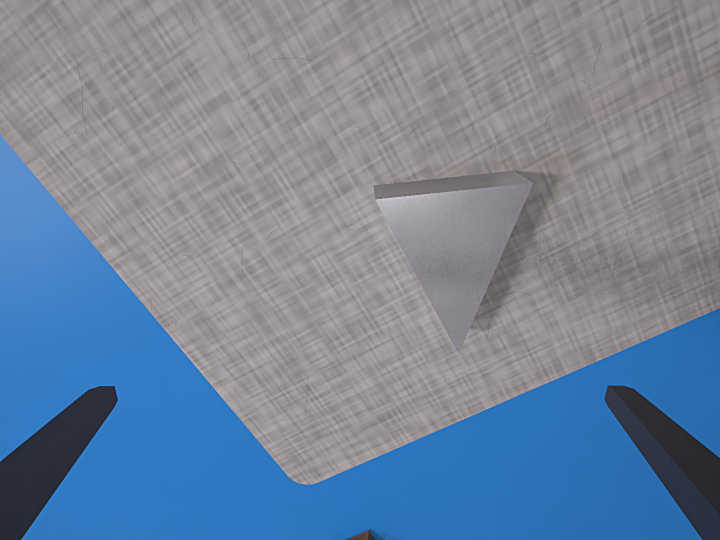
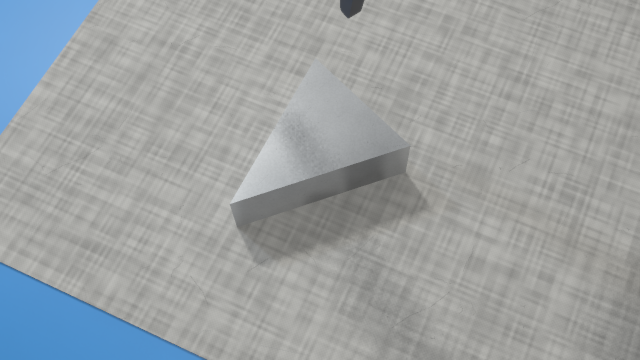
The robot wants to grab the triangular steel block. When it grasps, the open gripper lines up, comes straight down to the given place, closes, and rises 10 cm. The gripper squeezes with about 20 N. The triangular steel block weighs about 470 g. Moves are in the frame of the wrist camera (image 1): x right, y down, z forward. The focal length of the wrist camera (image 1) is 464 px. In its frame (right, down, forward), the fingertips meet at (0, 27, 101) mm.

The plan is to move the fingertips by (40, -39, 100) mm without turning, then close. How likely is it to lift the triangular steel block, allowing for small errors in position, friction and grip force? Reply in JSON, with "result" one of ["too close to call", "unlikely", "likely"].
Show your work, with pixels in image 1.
Open fingertips: (329, 242) and (576, 241)
Their height above the table: 16 mm
Way in: clear.
The fingers overlap it by 10 mm from their tips.
Width at the pads: 43 mm
Once gripped, the pads press on it about 20° from head-on.
Weight: about 470 g
Center of mass: (449, 240), 0 mm horizontally from the middle of where it's gripped
The pads can hold that.
Answer: {"result": "likely"}
